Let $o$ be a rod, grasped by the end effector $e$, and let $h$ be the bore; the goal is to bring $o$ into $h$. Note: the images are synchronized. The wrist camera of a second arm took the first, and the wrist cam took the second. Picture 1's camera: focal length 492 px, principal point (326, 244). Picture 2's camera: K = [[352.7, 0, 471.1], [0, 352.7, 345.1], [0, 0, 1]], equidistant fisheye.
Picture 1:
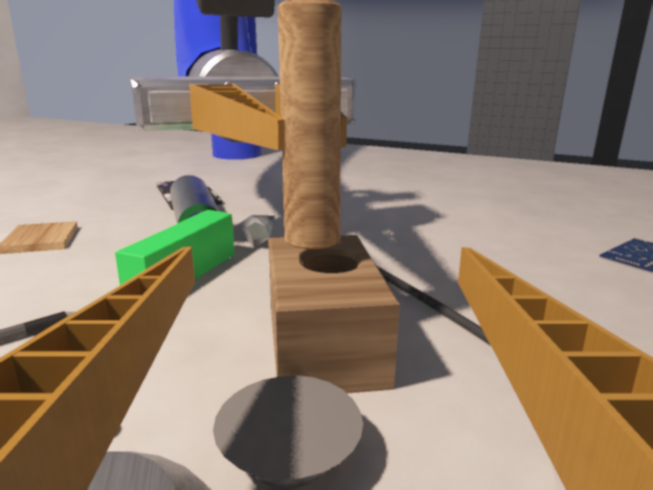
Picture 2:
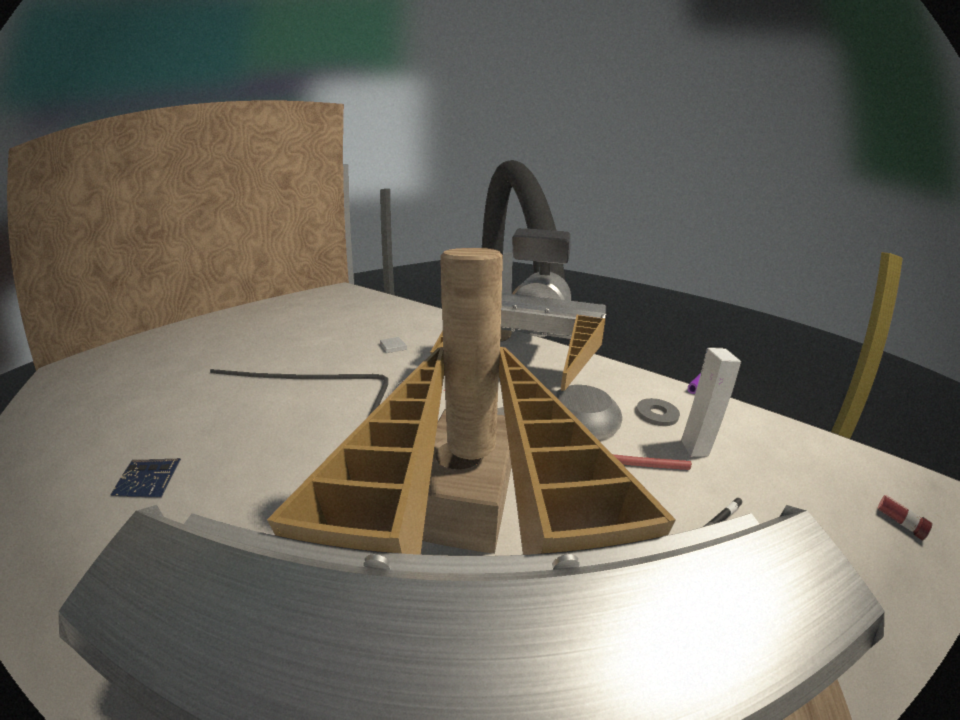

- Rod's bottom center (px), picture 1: (312, 241)
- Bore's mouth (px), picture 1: (330, 260)
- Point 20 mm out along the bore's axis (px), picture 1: (331, 222)
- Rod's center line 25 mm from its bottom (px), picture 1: (311, 191)
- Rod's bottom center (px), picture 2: (471, 445)
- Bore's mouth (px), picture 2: (458, 451)
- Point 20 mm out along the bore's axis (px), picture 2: (457, 424)
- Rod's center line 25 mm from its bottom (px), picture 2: (471, 408)
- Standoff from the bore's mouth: 9.4 mm
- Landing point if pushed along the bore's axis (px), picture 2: (471, 457)
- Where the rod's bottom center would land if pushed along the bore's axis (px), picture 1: (312, 258)
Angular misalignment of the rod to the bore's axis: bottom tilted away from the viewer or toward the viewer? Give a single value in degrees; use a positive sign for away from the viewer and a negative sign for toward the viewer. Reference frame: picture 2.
2
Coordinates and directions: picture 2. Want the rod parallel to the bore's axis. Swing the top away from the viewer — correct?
Yes
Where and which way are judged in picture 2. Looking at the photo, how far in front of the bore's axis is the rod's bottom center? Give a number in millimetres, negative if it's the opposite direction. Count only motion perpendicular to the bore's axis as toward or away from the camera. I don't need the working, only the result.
5.5
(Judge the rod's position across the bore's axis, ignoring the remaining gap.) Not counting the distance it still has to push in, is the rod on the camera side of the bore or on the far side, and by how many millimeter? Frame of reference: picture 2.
On the camera side, 5.5 mm.
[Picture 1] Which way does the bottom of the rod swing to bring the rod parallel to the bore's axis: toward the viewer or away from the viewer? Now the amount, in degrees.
2 degrees away
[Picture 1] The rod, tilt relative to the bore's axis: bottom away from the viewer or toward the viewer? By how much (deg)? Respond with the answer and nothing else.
2 degrees toward
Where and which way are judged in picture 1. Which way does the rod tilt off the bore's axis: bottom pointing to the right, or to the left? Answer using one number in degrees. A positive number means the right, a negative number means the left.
1
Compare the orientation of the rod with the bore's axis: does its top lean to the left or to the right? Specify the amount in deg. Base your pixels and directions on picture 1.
1 degree left
